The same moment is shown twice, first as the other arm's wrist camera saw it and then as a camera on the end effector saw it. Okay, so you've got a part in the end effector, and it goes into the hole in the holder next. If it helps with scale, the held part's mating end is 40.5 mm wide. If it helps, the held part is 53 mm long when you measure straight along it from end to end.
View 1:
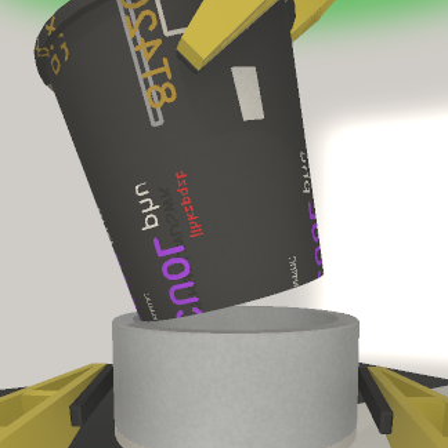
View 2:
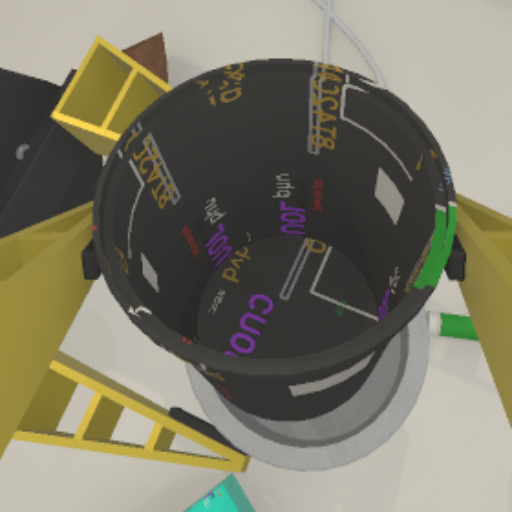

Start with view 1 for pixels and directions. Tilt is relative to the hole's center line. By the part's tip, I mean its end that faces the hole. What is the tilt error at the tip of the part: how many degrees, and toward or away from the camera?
2° away from the camera

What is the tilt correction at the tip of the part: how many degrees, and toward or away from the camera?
2° toward the camera

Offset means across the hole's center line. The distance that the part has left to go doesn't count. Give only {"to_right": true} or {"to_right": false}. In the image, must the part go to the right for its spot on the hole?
{"to_right": true}

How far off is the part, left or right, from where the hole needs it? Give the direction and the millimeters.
1 mm left

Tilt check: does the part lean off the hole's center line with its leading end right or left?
right

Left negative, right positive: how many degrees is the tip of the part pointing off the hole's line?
14°

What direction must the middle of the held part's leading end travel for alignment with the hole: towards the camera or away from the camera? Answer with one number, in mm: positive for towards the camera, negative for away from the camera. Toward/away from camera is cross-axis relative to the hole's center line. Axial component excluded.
-4

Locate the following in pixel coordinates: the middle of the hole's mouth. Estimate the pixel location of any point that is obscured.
(235, 316)

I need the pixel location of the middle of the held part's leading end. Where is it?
(231, 294)

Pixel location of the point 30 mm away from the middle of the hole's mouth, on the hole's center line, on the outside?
(235, 181)

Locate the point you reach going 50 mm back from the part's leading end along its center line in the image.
(171, 59)

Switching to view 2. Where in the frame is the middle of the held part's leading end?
(286, 318)

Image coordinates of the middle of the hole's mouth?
(302, 330)

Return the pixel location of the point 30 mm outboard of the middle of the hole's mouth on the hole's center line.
(291, 314)

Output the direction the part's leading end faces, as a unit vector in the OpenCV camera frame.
[0.08, 0.61, 0.79]

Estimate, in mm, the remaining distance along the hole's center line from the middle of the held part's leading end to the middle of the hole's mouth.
5 mm

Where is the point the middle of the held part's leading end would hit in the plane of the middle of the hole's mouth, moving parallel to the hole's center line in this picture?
(288, 321)

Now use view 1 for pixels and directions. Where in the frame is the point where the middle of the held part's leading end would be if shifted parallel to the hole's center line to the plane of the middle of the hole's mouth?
(231, 317)

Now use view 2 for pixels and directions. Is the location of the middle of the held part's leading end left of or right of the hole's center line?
left

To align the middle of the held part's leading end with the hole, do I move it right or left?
right
